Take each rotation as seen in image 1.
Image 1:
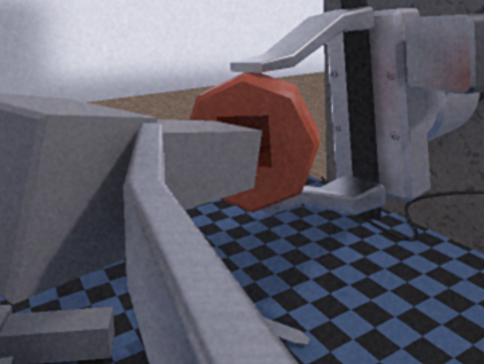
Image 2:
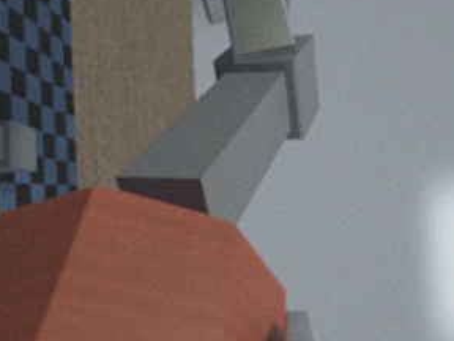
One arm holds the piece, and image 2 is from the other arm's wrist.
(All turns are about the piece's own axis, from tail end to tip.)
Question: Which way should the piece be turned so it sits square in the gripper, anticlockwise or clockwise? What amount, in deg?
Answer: 10.3 deg anticlockwise
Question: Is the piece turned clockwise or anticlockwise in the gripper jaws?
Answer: clockwise
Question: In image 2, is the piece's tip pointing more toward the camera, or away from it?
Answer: toward
